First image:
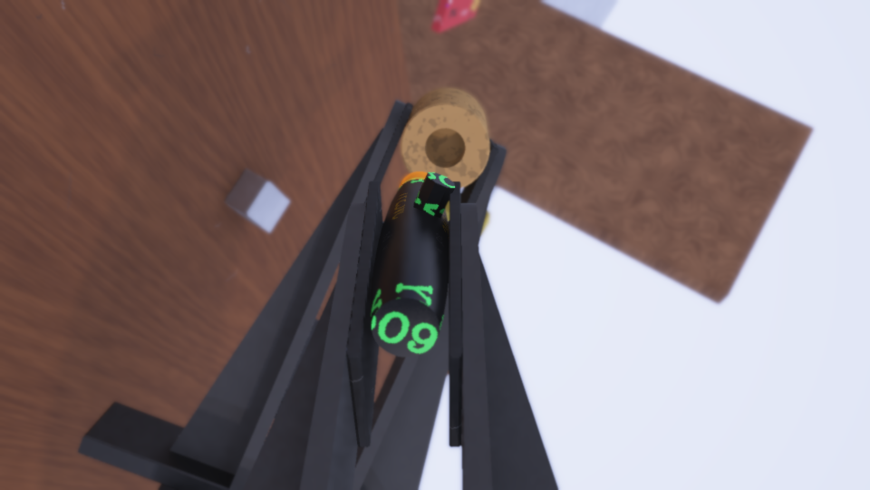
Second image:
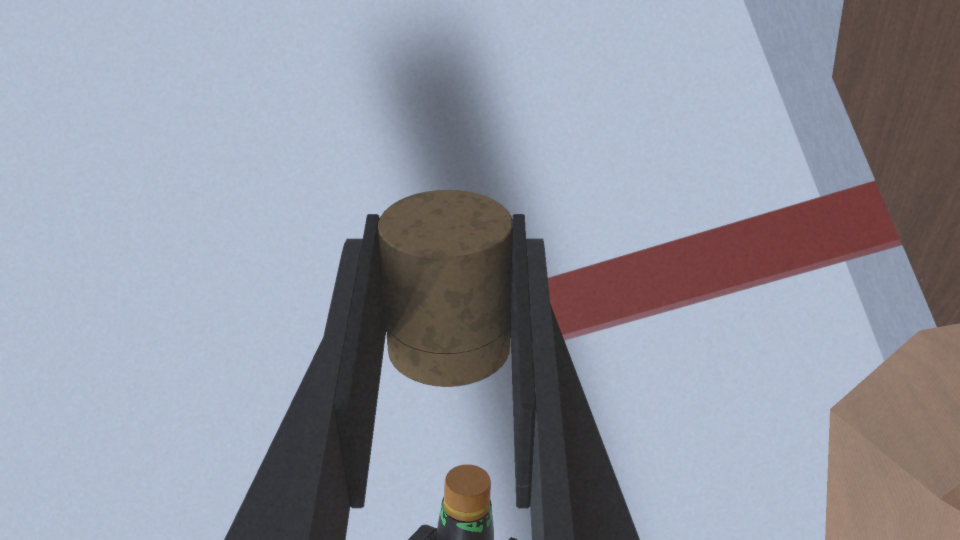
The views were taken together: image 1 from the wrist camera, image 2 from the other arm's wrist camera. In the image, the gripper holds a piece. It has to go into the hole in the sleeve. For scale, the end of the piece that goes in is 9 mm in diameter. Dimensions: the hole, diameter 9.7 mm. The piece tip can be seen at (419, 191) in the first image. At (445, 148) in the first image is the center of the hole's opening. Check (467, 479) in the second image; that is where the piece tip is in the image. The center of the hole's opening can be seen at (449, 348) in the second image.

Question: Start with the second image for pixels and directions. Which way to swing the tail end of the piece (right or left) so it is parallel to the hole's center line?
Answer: right
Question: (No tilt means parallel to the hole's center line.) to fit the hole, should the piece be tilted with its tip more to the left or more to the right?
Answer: left
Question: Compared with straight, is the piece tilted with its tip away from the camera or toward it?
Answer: It's tilted with its tip away from the camera.
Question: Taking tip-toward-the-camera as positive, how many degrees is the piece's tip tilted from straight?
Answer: -3.5 degrees
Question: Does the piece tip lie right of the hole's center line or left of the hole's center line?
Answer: right
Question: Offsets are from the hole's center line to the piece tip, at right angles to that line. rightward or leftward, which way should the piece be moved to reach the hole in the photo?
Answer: leftward
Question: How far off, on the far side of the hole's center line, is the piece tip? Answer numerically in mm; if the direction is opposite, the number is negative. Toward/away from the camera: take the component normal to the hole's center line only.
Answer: -4.5
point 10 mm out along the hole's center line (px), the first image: (444, 157)
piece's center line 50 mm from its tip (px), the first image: (407, 304)
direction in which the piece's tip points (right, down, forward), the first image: [0.01, -0.41, 0.91]
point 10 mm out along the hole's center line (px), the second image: (450, 390)
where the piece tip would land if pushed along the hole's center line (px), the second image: (466, 363)
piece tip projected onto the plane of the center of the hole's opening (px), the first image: (426, 159)
